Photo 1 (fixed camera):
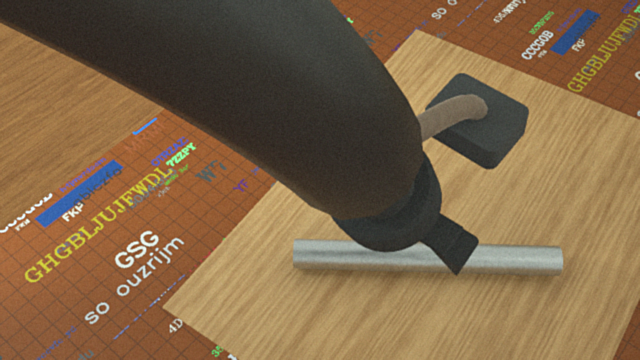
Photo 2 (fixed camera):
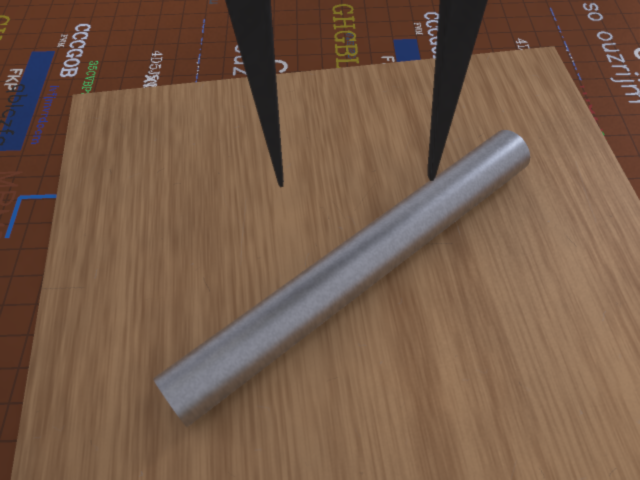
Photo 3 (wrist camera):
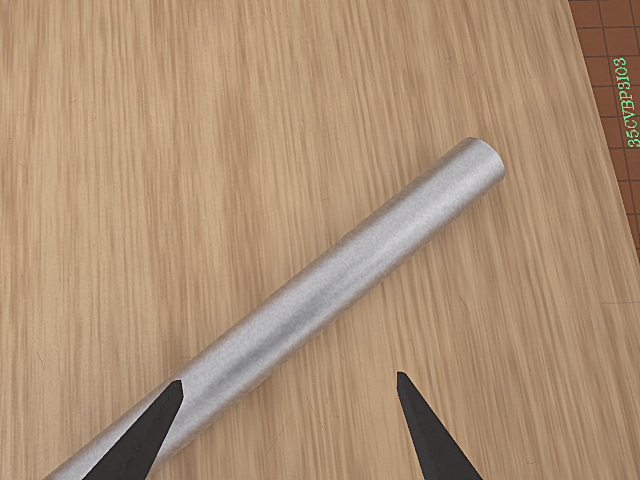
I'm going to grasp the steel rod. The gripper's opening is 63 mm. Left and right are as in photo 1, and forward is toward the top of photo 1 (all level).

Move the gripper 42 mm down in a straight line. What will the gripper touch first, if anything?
The steel rod
